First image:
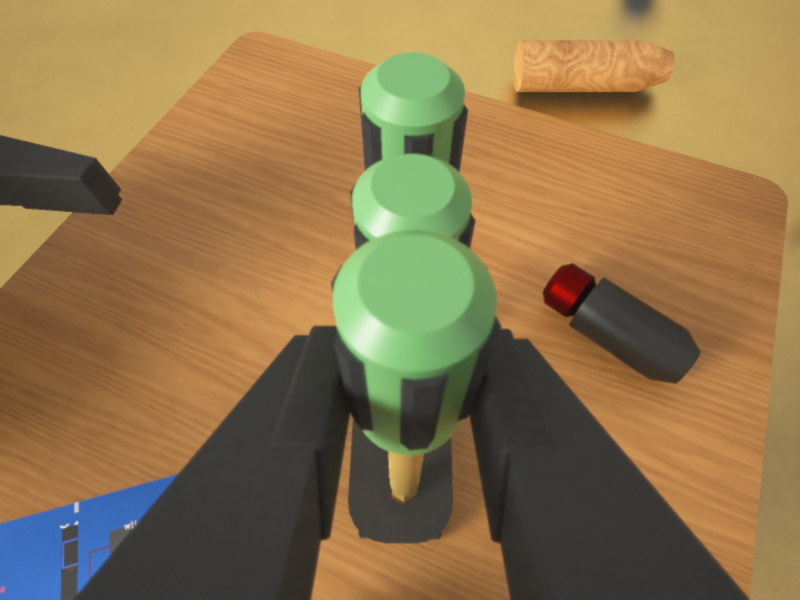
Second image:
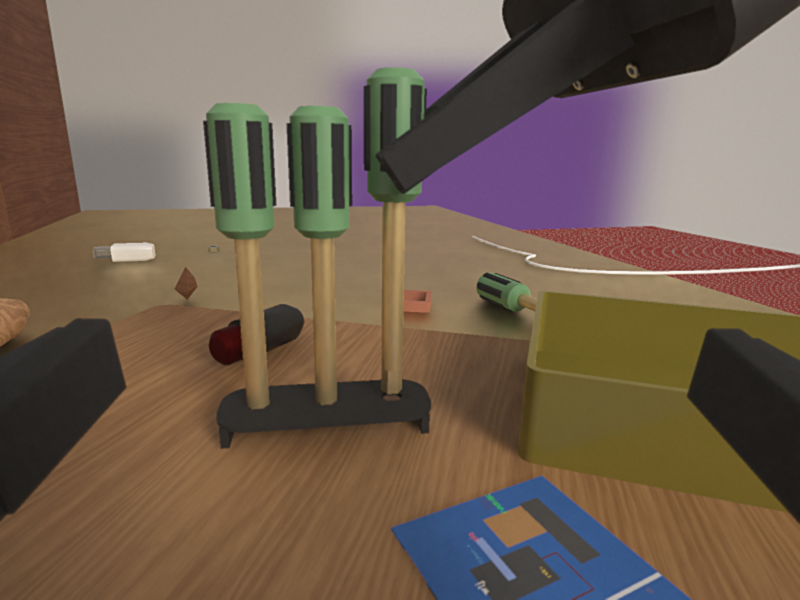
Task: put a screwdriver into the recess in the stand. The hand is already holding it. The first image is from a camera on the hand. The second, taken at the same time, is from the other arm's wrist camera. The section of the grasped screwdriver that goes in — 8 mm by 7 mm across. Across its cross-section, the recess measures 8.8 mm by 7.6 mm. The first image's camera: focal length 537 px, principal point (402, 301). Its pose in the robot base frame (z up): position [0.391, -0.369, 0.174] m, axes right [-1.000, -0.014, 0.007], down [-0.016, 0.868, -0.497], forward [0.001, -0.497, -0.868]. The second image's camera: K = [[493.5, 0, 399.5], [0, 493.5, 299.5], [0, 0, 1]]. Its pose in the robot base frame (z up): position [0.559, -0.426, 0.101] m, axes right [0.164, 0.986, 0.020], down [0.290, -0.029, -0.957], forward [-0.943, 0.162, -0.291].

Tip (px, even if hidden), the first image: (404, 487)
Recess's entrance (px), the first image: (404, 489)
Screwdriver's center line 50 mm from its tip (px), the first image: (406, 440)
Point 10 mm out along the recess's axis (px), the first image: (404, 482)
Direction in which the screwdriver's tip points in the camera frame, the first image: [-0.01, 0.50, 0.87]
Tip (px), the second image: (391, 390)
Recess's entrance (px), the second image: (391, 395)
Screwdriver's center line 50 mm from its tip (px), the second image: (393, 263)
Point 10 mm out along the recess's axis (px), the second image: (392, 372)
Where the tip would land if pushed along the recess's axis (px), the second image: (391, 395)
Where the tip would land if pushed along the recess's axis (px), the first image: (404, 489)
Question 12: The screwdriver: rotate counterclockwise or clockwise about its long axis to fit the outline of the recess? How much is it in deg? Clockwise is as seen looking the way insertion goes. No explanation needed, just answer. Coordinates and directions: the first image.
0°
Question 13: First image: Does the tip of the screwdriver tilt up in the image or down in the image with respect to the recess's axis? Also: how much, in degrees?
0°
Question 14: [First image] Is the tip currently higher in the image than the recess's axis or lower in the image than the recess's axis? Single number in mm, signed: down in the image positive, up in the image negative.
-0.1
